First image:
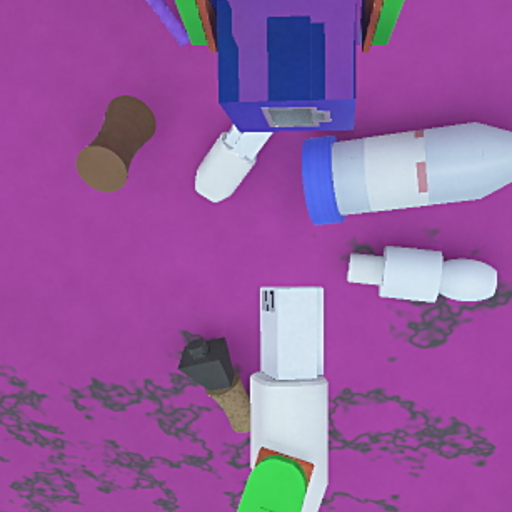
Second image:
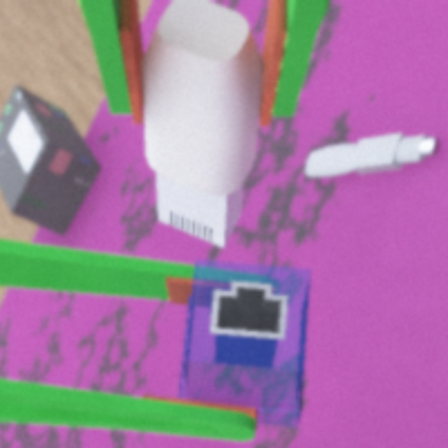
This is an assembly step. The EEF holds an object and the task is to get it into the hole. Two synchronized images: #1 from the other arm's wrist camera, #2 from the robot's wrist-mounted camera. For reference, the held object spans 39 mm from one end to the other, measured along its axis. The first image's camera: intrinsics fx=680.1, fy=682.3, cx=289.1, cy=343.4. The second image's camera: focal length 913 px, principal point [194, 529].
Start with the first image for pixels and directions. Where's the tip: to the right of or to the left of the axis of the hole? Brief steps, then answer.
Tip at [287, 287], hole at [291, 117]
Gap along the axis ≈ 29.9 mm
Pushed straight in, it lands at [285, 103]
Its miss has a component of 5.9 px to the left
Scale that way ≈ 5.85 px/mm
Offset = 5.9 / 5.85 = 1.0 mm
Answer: Left
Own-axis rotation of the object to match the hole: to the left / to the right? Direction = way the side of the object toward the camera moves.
Left
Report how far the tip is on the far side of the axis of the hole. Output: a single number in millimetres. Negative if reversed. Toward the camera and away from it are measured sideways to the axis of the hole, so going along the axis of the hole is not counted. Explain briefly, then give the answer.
The first image: tip at [287, 287], hole at [291, 117]
The second image: tip at [199, 218], hole at [249, 314]
Let g be the gap along the axis, d the offset away from the first image's camera, and s the offset to the right in the first image
s ≈ -1.0 mm
In the first image it looks 26.9 mm out along the axis: 0.97 g + 0.22 d = 26.9
In the second image it looks -9.9 mm across the axis (right is positive): 1.0 d + 0.04 s = -9.9
Solving: g = 30.0 mm, d = -9.9 mm
Answer: -9.9
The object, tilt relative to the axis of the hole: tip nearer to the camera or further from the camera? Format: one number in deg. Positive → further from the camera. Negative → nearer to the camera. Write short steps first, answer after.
If it were straight, the object would be seen about 91° from end-on
It's seen about 91° from end-on
Its back end leans 91 - 91 = 0°
Answer: 0
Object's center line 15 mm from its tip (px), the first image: [288, 375]
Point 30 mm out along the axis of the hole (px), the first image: [293, 287]
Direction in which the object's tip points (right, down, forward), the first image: [-0.01, -1.00, -0.09]
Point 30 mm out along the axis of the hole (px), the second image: [260, 221]
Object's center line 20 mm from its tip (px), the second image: [201, 133]
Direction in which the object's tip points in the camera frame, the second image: [-0.01, 0.28, 0.96]
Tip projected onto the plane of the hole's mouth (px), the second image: [197, 311]
